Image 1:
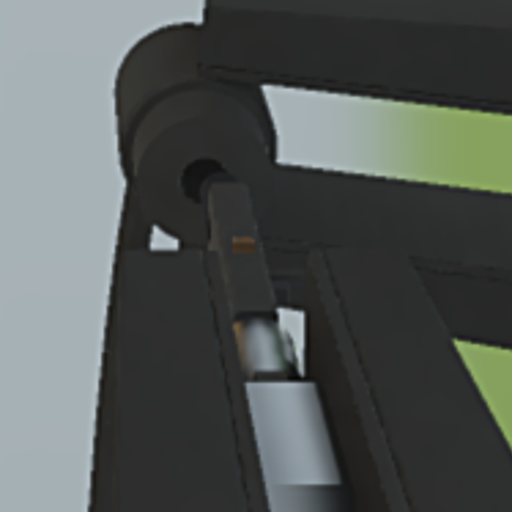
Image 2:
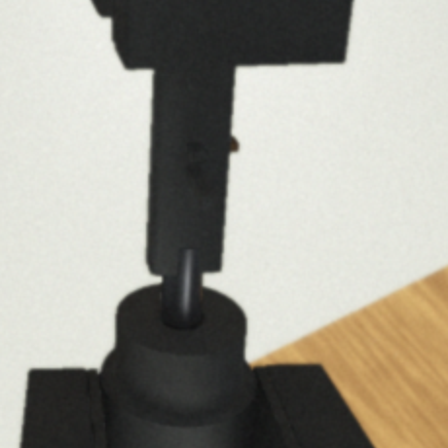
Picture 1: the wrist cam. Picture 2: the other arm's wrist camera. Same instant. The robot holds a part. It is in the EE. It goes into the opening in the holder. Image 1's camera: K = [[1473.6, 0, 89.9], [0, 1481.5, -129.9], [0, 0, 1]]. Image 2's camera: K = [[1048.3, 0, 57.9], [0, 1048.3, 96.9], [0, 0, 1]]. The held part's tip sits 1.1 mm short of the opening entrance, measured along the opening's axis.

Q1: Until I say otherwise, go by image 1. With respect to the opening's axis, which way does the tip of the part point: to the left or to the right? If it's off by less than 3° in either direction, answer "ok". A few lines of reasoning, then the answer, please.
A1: Tip at [221, 190]
30 mm back along its center line: [257, 359]
If it were straight, that would be at [258, 359]
The difference has a component of 0.6 px to the left
At about 12.53 px/mm, that's 0.6 / 12.53 = 0.0 mm
Its tail end leans asin(0.0 / 30) = 0° that way
Answer: ok

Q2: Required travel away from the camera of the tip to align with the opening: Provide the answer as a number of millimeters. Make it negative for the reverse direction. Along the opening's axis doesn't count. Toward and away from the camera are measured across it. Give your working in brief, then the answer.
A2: Image 1: tip at [221, 190], opening at [204, 181]
Image 2: tip at [180, 315], opening at [181, 316]
Let g be the gap along the axis, d the offset away from image 1's camera, and s the offset to the right in image 1
s ≈ 1.4 mm
In image 1 it looks 1.2 mm out along the axis: 0.44 g + 0.9 d - 0.01 s = 1.2
In image 2 it looks 0.1 mm out along the axis: 0.84 g - 0.24 d - 0.49 s = 0.1
Solving: g = 1.2 mm, d = 0.8 mm
Answer: -0.8
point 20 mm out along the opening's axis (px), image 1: [224, 283]
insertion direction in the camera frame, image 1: [-0.01, -0.24, 0.97]
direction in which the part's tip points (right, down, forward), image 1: [-0.01, -0.24, 0.97]
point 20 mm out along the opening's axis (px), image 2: [191, 143]
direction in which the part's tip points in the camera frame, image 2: [0.00, 0.93, 0.36]
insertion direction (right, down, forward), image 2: [-0.01, 0.93, 0.37]
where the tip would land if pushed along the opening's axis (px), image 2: [180, 325]
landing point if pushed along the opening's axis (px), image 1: [219, 185]
